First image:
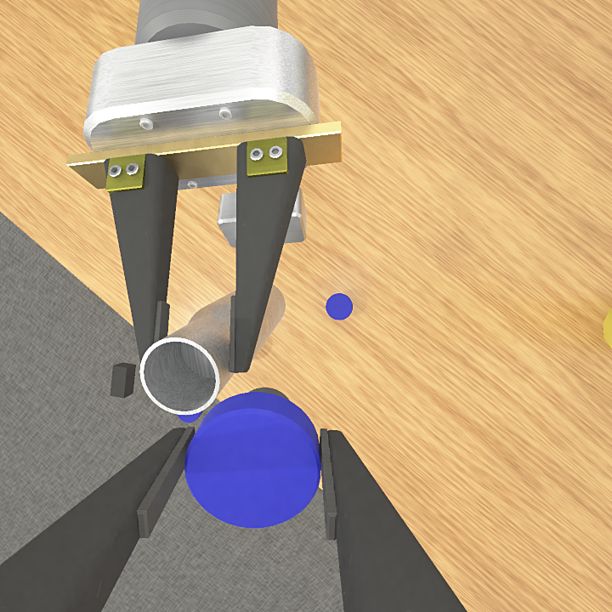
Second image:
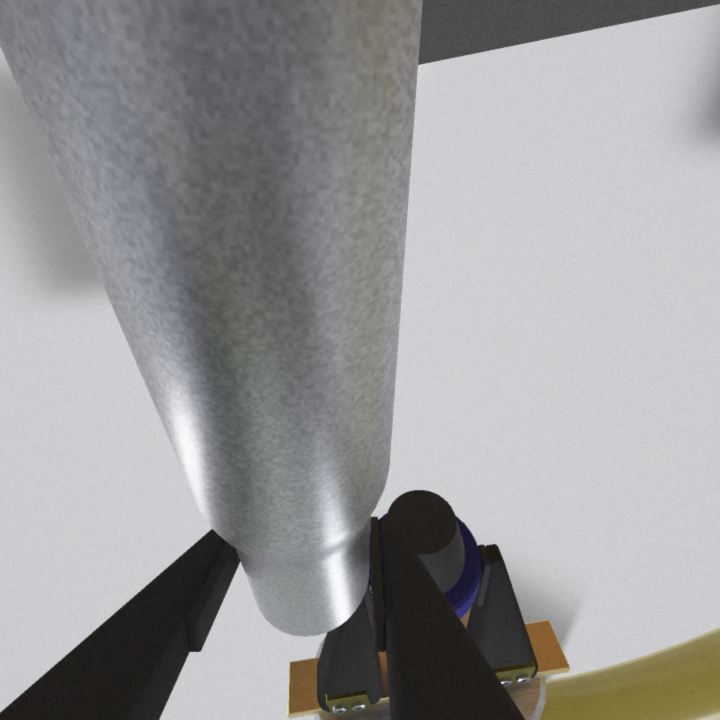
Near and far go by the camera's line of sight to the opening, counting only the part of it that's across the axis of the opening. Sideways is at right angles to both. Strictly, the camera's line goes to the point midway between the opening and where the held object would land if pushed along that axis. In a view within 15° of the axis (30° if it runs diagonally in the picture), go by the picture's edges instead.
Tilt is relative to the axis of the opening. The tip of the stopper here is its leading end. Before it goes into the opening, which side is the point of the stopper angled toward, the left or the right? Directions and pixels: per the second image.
It's angled toward the left.
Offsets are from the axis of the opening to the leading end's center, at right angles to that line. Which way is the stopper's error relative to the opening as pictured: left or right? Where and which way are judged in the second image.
Right
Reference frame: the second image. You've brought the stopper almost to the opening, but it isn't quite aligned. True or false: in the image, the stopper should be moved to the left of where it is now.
True
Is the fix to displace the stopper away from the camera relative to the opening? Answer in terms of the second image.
No
